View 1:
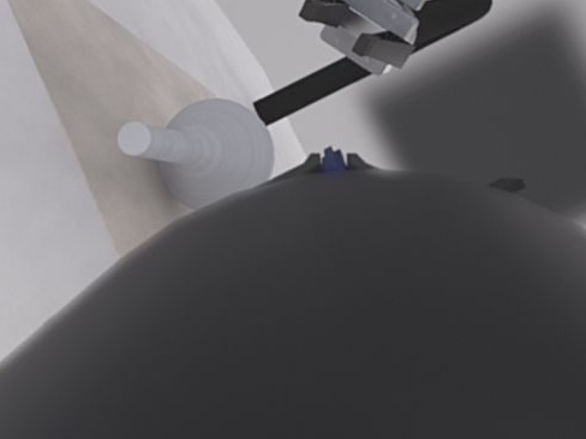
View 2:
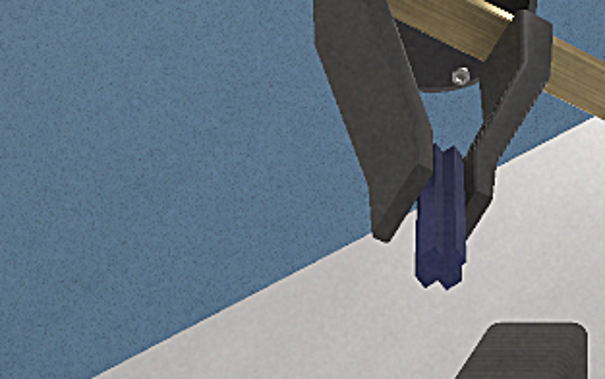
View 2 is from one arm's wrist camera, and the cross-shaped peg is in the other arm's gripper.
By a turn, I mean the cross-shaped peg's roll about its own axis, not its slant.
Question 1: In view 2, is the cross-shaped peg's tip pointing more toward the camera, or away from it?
toward
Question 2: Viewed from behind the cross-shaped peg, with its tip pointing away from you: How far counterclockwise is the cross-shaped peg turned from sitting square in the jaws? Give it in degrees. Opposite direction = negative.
27.1
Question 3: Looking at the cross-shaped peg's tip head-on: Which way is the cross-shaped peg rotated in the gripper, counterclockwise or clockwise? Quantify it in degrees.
clockwise, 27.1°
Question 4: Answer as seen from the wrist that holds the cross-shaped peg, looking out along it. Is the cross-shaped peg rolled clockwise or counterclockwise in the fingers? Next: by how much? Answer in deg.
counterclockwise, 27.1°
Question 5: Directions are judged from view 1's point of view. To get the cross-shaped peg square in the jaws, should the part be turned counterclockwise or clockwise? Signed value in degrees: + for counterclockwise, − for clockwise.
-27.1
